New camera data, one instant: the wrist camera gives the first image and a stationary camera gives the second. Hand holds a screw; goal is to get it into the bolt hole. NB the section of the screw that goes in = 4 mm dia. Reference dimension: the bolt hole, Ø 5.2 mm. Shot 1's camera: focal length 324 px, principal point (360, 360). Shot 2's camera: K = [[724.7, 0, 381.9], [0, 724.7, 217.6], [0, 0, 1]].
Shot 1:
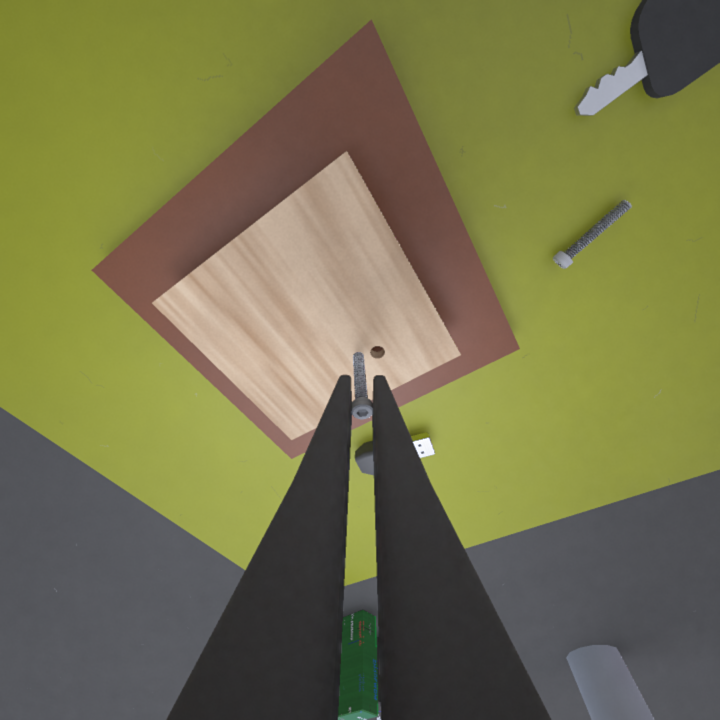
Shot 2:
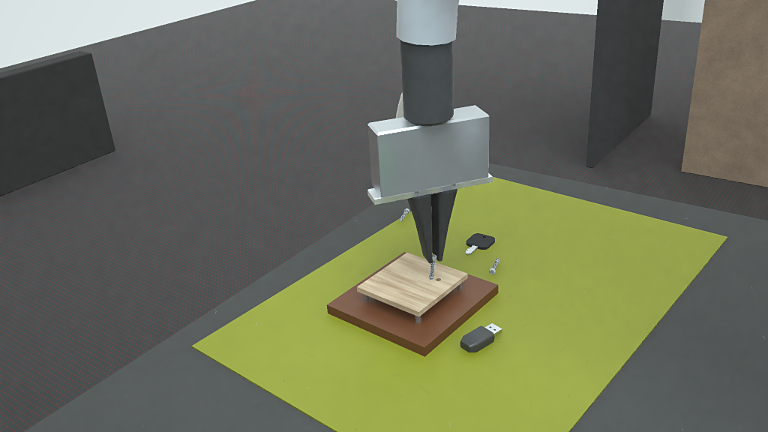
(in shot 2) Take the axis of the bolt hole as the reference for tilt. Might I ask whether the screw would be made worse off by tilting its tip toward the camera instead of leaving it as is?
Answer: No

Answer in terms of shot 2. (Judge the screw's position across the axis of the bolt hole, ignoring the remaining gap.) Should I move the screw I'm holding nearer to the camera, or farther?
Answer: I should move it farther.

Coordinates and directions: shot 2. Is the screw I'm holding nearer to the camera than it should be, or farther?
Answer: It's nearer than it should be.

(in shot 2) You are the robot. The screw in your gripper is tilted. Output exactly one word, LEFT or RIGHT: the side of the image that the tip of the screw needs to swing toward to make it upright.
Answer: RIGHT

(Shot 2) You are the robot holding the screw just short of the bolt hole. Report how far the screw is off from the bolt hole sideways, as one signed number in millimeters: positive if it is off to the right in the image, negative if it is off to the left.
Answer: -6 mm

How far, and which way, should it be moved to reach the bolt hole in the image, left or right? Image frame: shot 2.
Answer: 6 mm right
